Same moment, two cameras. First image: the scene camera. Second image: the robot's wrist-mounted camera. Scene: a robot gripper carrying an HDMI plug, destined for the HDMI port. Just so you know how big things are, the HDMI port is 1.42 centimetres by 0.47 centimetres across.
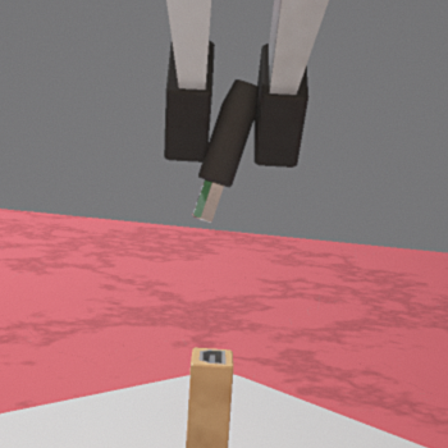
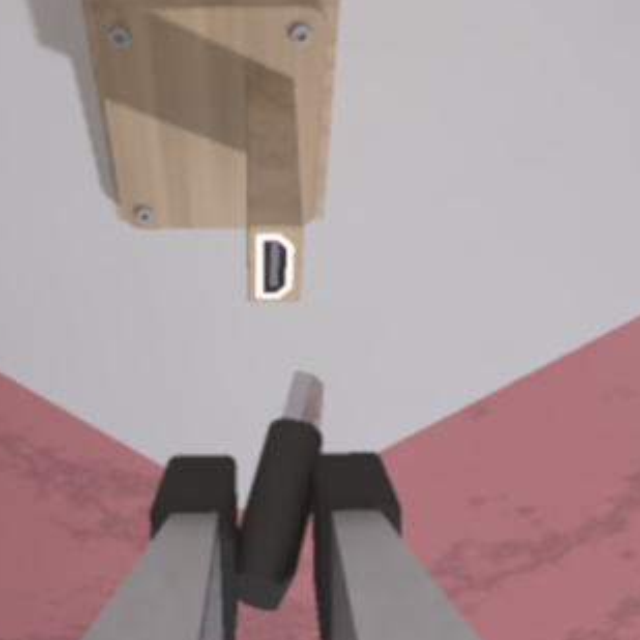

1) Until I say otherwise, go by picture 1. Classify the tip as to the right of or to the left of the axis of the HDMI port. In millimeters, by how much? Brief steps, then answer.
Tip at (201, 219), HDMI port at (212, 356)
Gap along the axis ≈ 33.8 mm
Pushed straight in, it lands at (192, 359)
Its miss has a component of 19.3 px to the left
Scale that way ≈ 4.13 px/mm
Offset = 19.3 / 4.13 = 4.7 mm
Final answer: 4.7 mm left
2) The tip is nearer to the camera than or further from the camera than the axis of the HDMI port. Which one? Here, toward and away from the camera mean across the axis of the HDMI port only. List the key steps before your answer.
Picture 1: tip at (201, 219), HDMI port at (212, 356)
Picture 2: tip at (309, 398), HDMI port at (274, 267)
Let g be the gap along the axis, d the offset away from picture 1's camera, and s the offset to the right in picture 1
s ≈ -4.7 mm
In picture 1 it looks 32.0 mm out along the axis: 0.98 g + 0.21 d = 32.0
In picture 2 it looks 20.5 mm out along the axis: 0.71 g + 0.71 d - 0.02 s = 20.5
Solving: g = 33.7 mm, d = -5.0 mm
Final answer: Nearer
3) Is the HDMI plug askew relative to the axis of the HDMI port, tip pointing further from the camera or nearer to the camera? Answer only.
Nearer
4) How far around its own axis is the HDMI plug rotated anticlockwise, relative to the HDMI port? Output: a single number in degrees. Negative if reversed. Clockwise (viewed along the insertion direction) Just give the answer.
1
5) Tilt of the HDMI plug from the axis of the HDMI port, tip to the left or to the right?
Left
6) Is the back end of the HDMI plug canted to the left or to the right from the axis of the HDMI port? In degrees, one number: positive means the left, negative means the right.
-15
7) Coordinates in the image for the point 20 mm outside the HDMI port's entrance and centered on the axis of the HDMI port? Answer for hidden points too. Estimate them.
(217, 275)
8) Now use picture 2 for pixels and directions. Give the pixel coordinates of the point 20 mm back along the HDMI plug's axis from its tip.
(279, 511)
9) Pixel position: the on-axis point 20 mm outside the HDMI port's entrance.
(276, 350)
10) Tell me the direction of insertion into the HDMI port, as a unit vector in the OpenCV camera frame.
[0.00, -0.79, 0.62]
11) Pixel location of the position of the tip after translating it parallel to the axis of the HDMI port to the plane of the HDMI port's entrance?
(300, 247)
